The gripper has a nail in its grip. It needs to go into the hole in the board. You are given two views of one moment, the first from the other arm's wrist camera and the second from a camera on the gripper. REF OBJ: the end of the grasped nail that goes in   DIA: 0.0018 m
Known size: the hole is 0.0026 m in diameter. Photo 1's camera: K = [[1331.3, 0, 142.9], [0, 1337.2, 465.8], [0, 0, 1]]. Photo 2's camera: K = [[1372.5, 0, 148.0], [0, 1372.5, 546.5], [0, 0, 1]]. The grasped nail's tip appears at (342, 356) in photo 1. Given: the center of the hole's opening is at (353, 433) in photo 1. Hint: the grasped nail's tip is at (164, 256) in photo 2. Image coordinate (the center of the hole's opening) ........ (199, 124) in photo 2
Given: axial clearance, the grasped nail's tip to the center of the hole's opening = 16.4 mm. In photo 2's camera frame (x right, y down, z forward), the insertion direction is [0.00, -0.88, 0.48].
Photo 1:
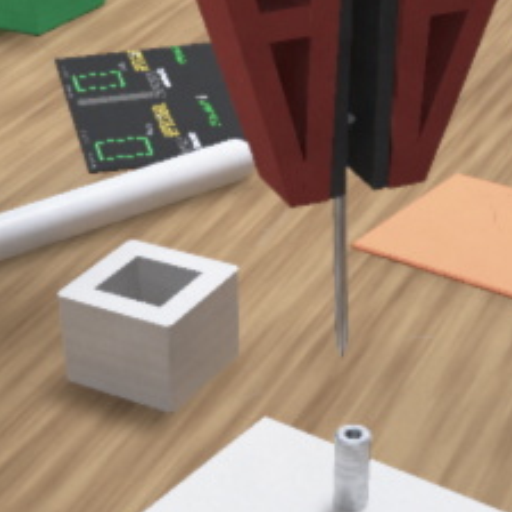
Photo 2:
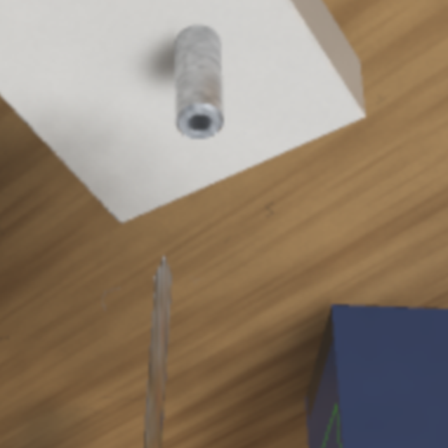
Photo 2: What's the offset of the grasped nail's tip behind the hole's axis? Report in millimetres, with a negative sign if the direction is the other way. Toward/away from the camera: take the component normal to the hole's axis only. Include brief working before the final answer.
Photo 2: tip at (164, 256), hole at (199, 124)
Photo 1: tip at (342, 356), hole at (353, 433)
Let g be the gap along the axis, d the offset away from photo 2's camera, and s the offset to the right in photo 2
s ≈ -4.1 mm
In photo 2 it looks 13.7 mm out along the axis: 0.7 g + 0.72 d + 0.01 s = 13.7
In photo 1 it looks 10.7 mm out along the axis: 0.82 g - 0.5 d + 0.27 s = 10.7
Solving: g = 16.3 mm, d = 3.2 mm
Final answer: +3.2
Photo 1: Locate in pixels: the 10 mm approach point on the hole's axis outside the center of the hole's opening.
(355, 377)
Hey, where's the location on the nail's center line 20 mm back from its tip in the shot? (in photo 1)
(340, 229)
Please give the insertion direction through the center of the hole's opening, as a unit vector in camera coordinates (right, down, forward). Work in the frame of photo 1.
[0.06, 0.81, 0.59]
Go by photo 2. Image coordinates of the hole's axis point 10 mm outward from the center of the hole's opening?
(201, 190)
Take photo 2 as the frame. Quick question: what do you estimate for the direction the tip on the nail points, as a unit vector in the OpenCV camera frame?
[0.06, -0.88, 0.47]
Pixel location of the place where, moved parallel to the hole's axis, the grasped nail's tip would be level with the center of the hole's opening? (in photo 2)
(164, 146)
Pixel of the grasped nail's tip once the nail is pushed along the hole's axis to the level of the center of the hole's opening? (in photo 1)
(338, 451)
